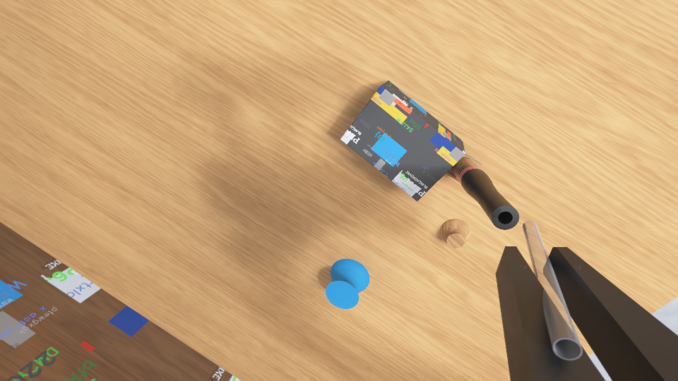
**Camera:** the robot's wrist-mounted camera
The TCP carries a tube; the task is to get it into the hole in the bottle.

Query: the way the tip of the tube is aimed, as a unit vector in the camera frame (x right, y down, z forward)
[0.40, -0.24, 0.88]
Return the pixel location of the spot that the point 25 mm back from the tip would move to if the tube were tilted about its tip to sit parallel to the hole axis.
[555, 253]
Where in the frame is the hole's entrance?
[505, 217]
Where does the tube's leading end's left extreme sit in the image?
[522, 225]
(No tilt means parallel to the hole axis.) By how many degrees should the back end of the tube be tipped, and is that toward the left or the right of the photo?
12°, toward the right.
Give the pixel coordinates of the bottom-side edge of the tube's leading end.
[528, 232]
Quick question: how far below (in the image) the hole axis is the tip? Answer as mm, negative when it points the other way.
-2.7
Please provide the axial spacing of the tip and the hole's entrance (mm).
17.8
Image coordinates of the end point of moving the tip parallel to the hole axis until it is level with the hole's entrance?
[516, 212]
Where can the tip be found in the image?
[529, 226]
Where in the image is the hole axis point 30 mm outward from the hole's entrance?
[527, 244]
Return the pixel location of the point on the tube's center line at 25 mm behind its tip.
[537, 251]
